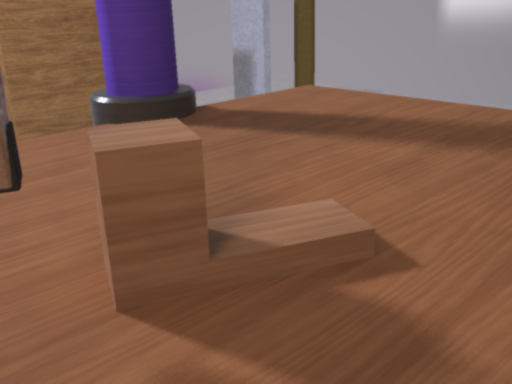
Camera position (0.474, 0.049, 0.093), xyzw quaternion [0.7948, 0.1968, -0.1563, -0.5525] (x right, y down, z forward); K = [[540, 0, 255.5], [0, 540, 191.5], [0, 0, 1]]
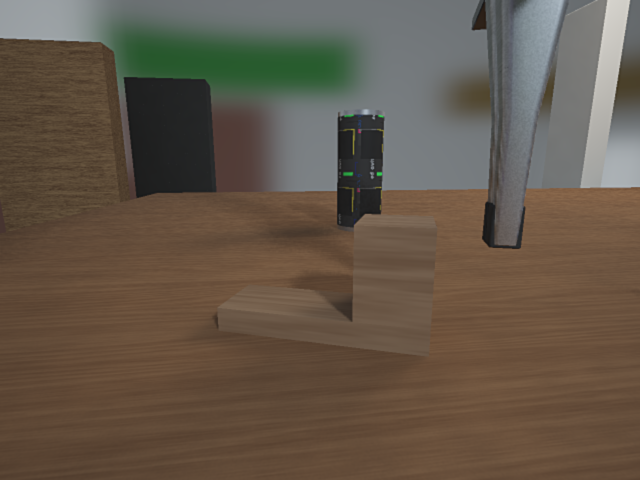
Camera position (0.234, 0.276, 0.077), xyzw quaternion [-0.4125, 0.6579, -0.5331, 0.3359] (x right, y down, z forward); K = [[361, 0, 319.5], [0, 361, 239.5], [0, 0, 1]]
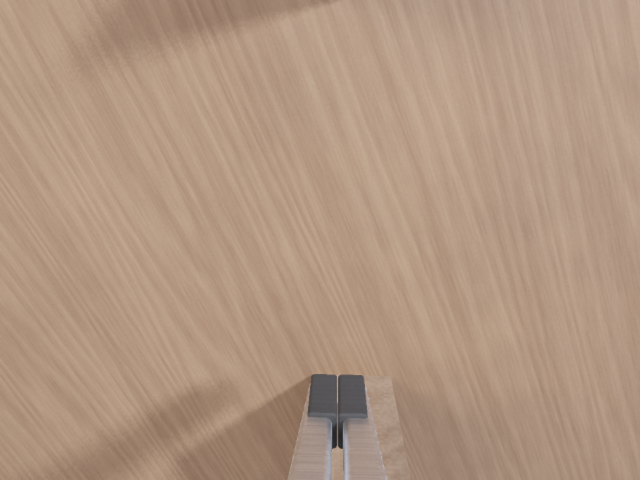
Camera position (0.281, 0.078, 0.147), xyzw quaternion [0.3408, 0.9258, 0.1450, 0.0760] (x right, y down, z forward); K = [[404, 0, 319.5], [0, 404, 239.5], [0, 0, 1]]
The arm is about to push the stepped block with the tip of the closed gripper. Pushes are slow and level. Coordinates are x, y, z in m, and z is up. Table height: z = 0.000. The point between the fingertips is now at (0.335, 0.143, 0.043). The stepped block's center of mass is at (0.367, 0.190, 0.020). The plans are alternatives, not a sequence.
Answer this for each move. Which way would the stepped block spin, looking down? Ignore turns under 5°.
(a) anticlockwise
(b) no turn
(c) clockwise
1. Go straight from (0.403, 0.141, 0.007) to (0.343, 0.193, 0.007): c
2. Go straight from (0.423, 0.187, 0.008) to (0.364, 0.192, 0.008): a
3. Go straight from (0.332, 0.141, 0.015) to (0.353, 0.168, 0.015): b
